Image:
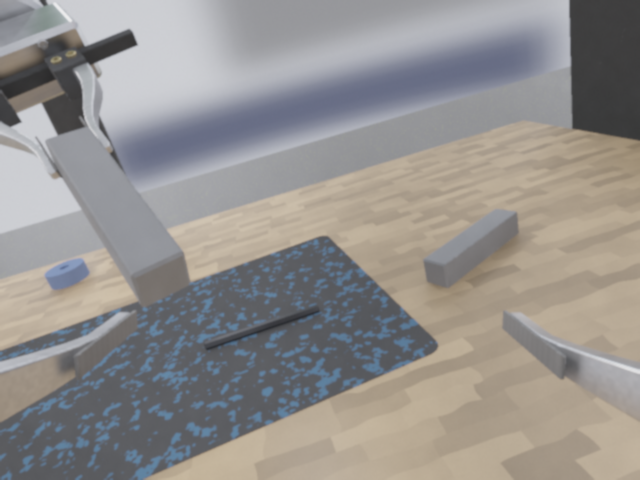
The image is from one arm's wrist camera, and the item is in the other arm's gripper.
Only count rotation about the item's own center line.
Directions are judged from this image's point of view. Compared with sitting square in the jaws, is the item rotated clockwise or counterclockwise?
clockwise
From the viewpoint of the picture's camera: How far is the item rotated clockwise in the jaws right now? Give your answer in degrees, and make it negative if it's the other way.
+9.3
